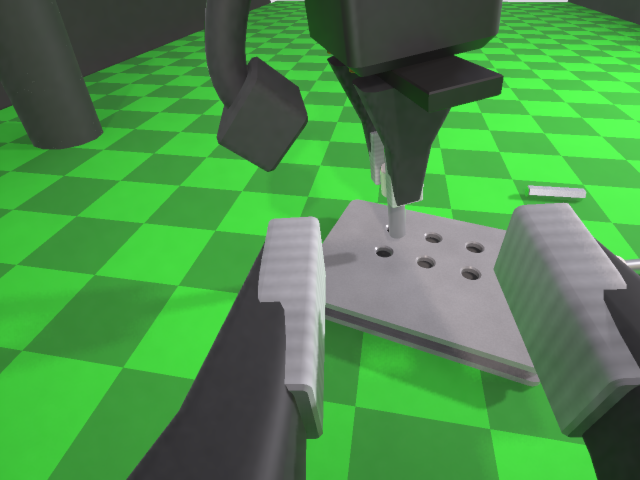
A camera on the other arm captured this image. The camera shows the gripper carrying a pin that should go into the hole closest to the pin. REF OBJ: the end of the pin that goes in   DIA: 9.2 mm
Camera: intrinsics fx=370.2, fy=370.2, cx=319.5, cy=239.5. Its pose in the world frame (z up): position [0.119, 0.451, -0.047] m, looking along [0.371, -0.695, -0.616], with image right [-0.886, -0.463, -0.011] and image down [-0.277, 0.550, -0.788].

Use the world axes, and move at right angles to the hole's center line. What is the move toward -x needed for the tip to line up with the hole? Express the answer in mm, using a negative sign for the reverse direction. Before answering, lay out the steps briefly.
Move to the right ≈ -6.3 mm, along [-0.97, -0.25, 0.00]
Move further from the camera ≈ -2.7 mm, along [0.25, -0.97, 0.00]
x: -6.3 × -0.97 + -2.7 × 0.25 = 5.4 mm
=> -5.4
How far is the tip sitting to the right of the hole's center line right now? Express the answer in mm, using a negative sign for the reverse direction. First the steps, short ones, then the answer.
Tip at (397, 234), hole at (383, 251)
Gap along the axis ≈ 11.2 mm
Pushed straight in, it lands at (395, 249)
Its miss has a component of 11.0 px to the right
Scale that way ≈ 1.74 px/mm
Offset = 11.0 / 1.74 = 6.3 mm
=> +6.3
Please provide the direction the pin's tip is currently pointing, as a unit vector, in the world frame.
[-0.12, -0.09, -0.99]
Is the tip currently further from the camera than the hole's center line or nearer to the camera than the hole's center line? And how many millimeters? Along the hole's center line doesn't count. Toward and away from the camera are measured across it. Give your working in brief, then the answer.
Tip at (397, 234), hole at (383, 251)
Gap along the axis ≈ 11.2 mm
Pushed straight in, it lands at (395, 249)
Its miss has a component of 2.9 px further from the camera
Scale that way ≈ 1.07 px/mm
Offset = 2.9 / 1.07 = 2.7 mm
=> further, 2.7 mm
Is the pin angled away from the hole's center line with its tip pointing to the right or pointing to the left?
right
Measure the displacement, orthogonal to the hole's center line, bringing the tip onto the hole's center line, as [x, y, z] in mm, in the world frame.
[5.5, 4.2, 0.0]
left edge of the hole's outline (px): (375, 250)
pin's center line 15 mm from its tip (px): (396, 213)
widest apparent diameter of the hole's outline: 16 px
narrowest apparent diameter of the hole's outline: 10 px
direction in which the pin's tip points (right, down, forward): [0.16, 0.76, 0.63]
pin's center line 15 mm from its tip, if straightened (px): (400, 212)
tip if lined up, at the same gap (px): (385, 235)
